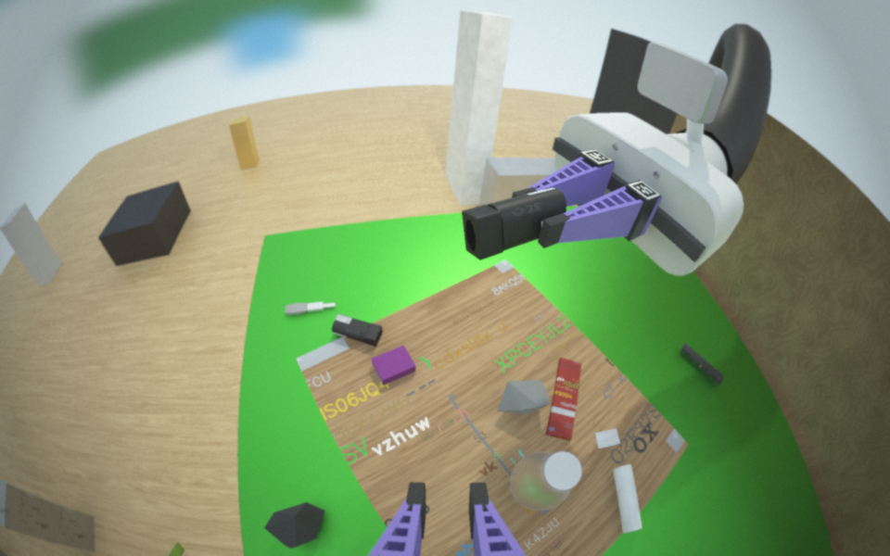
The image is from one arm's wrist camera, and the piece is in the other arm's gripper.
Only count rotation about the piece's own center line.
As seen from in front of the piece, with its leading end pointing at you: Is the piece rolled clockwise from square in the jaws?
No
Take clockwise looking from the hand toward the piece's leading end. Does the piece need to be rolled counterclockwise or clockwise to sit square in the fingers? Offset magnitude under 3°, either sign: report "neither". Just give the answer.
Counterclockwise
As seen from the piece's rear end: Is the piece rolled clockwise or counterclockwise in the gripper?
Clockwise
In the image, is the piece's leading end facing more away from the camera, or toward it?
Toward
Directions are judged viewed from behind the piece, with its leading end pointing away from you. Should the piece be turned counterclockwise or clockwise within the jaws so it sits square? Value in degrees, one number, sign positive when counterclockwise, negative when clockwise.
19.8
